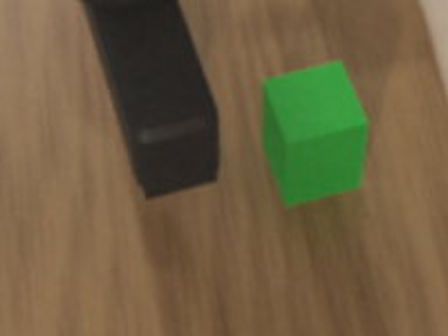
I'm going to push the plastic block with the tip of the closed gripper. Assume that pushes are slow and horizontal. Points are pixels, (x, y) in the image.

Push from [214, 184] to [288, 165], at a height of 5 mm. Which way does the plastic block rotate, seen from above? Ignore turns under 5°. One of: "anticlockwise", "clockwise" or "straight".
straight
